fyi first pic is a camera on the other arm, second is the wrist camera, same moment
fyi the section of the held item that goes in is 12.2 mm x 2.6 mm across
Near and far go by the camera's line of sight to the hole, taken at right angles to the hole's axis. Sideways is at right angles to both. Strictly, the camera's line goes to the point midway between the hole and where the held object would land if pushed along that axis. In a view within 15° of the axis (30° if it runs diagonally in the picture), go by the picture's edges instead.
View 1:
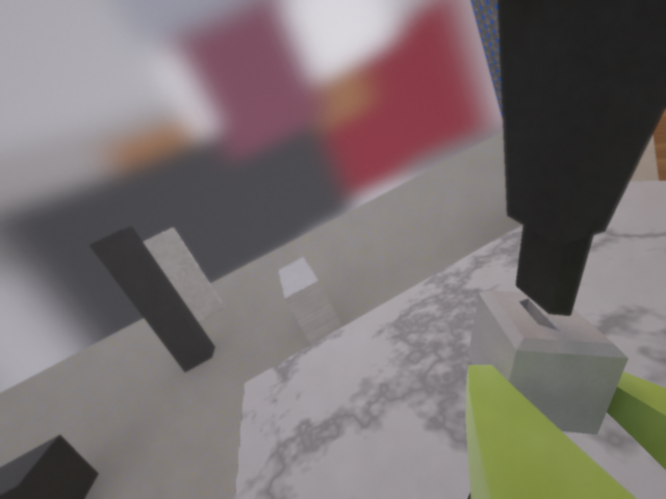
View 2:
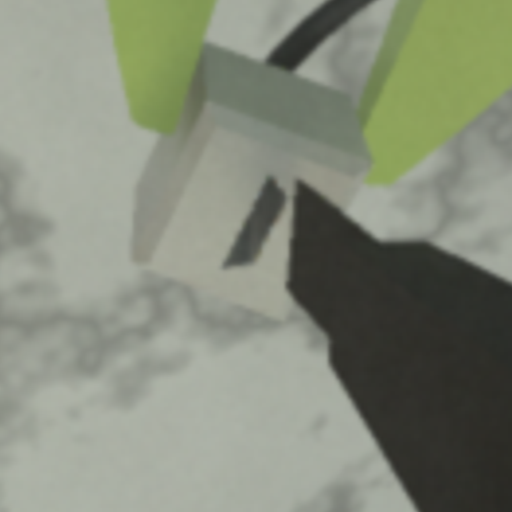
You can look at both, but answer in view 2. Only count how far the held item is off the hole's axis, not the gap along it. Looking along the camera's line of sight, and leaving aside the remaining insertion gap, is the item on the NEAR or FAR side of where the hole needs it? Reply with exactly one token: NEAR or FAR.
NEAR

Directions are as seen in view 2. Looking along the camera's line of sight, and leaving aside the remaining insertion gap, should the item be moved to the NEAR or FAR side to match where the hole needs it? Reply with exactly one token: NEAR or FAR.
FAR

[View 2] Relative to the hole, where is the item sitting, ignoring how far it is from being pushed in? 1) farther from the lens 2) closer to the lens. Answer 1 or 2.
2

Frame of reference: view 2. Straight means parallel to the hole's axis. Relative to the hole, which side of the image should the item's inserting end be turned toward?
Right

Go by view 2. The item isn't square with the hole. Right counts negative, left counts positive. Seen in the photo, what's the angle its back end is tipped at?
-16°

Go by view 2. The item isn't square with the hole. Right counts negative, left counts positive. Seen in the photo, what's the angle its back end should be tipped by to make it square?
16°

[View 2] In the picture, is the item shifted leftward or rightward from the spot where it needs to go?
It's shifted rightward.

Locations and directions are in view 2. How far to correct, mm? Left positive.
4.3 mm

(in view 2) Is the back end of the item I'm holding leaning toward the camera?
Yes.

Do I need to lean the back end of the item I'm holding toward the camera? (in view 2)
No.

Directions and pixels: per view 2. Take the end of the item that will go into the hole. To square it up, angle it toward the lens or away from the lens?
Toward the lens

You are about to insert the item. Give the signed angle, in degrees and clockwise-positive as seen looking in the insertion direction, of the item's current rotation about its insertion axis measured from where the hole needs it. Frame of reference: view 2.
-18°

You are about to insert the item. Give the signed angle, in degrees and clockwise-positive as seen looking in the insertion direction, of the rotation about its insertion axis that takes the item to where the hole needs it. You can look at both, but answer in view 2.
+18°
